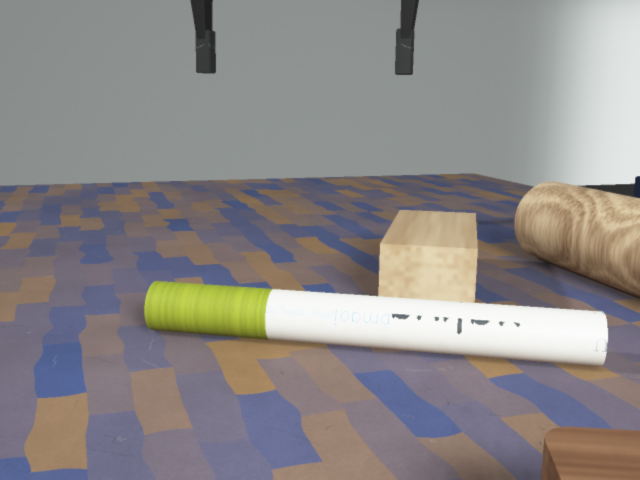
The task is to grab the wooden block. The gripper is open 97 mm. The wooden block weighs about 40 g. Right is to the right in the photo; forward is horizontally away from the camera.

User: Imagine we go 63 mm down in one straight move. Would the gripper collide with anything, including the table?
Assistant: No
